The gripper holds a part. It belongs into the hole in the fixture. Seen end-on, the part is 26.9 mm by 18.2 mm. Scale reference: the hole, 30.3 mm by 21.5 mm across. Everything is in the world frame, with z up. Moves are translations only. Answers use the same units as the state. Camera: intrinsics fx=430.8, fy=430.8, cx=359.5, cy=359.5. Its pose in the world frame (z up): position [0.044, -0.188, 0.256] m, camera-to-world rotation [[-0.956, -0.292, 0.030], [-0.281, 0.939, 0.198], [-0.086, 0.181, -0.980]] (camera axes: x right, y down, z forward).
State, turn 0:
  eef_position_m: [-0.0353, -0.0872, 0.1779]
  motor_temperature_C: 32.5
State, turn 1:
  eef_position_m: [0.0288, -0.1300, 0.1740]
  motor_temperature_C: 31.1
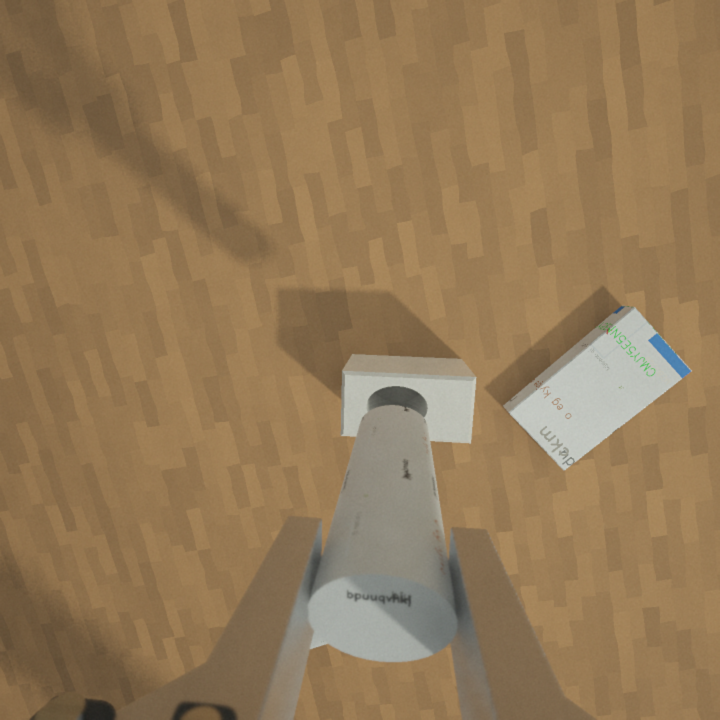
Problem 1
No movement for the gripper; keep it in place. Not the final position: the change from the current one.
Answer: [0.0000, 0.0000, 0.0000]
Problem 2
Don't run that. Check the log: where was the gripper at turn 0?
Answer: [-0.0353, -0.0872, 0.1779]
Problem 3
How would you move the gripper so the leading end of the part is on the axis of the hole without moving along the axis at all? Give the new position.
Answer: [0.0264, -0.1262, 0.1740]
